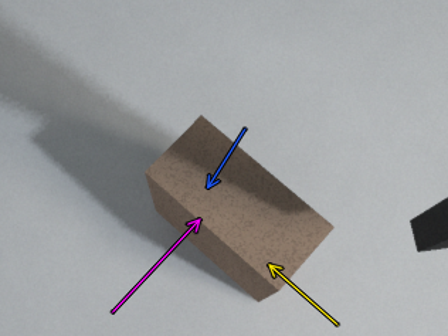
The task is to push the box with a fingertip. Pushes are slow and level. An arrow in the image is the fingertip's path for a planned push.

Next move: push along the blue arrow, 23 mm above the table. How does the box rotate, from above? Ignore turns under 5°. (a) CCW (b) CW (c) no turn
a
